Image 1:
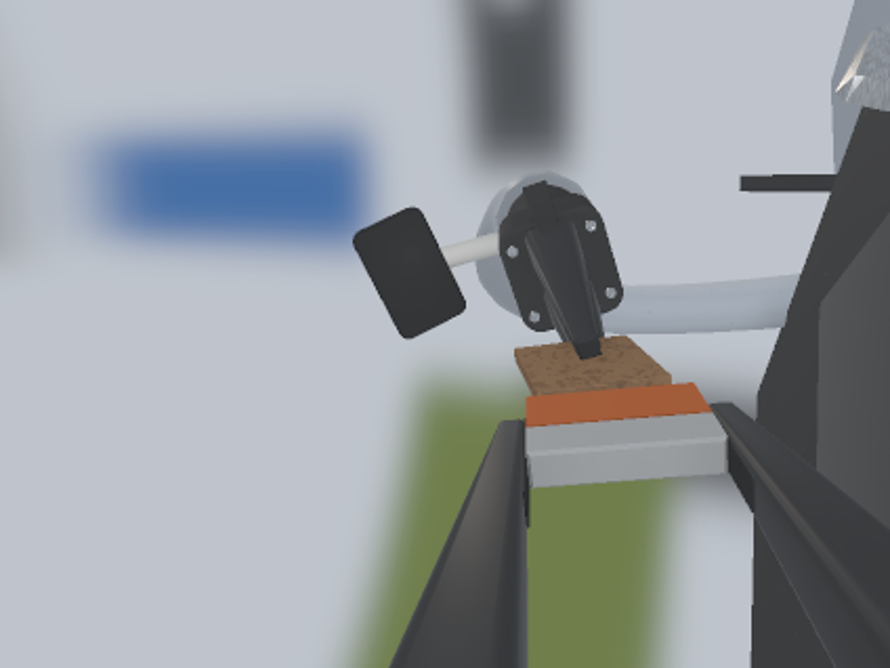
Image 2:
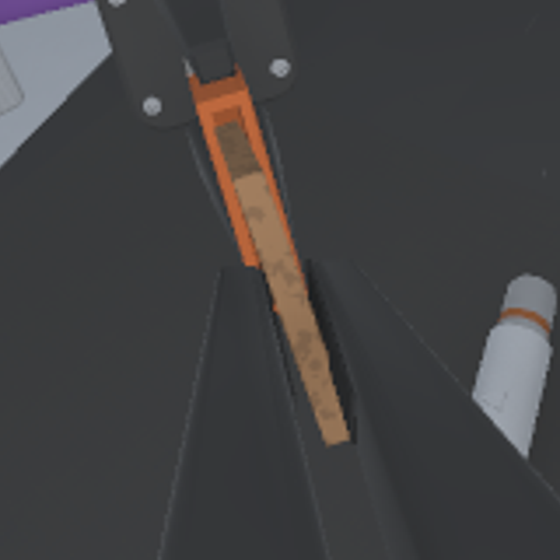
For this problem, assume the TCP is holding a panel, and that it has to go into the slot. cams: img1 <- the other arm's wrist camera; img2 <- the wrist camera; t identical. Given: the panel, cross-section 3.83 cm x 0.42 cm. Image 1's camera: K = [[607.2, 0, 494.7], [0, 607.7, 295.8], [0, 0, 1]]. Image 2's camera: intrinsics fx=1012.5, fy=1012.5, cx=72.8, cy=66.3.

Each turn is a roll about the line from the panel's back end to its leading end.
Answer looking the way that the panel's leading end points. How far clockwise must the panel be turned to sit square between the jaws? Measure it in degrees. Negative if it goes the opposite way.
15
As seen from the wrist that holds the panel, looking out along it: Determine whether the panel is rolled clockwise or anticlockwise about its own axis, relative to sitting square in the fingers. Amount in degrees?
Anticlockwise, 15°
